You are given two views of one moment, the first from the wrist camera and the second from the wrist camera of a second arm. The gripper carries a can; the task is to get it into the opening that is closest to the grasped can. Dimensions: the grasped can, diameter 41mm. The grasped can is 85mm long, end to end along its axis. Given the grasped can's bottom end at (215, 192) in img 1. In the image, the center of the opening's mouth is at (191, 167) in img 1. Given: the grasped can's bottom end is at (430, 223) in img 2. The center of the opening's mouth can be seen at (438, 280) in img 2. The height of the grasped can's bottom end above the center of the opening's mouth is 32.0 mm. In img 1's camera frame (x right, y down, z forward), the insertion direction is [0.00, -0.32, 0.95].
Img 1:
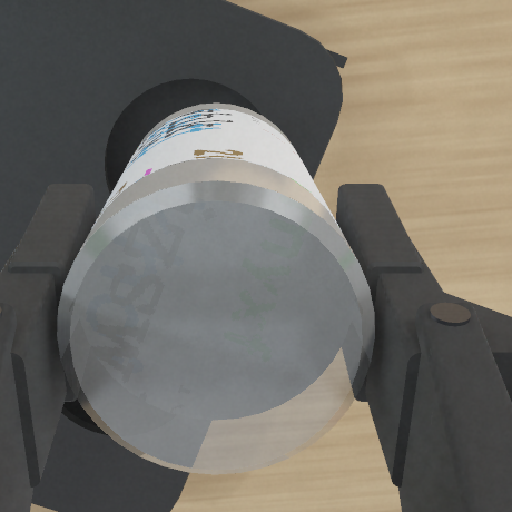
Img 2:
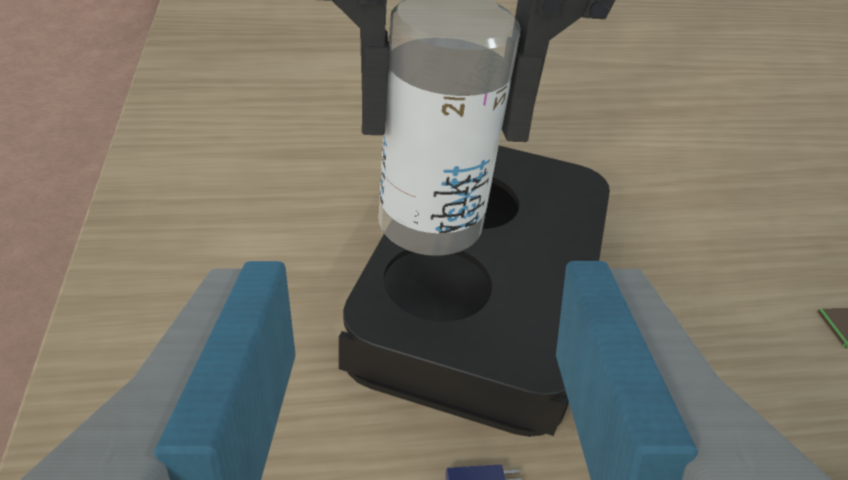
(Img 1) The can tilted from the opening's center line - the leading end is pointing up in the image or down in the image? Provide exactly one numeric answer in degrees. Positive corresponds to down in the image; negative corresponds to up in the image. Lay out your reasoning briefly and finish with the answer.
Leading end at (215, 192)
50 mm back along its center line: (215, 258)
If it were straight, that would be at (215, 258)
The difference has a component of 0.3 px up in the image
At about 5.62 px/mm, that's 0.3 / 5.62 = 0.1 mm
Its rear end leans asin(0.1 / 50) = 0° that way
So: 0
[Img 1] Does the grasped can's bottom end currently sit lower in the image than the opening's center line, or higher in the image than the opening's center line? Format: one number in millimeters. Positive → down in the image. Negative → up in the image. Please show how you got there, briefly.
Leading end at (215, 192), opening at (191, 167)
Gap along the axis ≈ 32.0 mm
Pushed straight in, it lands at (215, 165)
Its miss has a component of 2.1 px up in the image
Scale that way ≈ 3.68 px/mm
Offset = 2.1 / 3.68 = 0.6 mm
So: -0.6
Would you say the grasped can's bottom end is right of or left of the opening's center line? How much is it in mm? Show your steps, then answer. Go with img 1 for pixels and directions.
Leading end at (215, 192), opening at (191, 167)
Gap along the axis ≈ 32.0 mm
Pushed straight in, it lands at (215, 165)
Its miss has a component of 24.3 px right
Scale that way ≈ 3.72 px/mm
Offset = 24.3 / 3.72 = 6.5 mm
So: 6.5 mm right
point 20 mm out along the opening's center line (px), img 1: (189, 183)
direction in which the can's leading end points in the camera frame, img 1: [0.00, -0.31, 0.95]
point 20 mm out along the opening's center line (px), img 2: (443, 245)
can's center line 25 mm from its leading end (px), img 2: (436, 172)
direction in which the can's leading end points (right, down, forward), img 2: [-0.09, 0.75, 0.65]
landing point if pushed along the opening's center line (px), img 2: (422, 281)
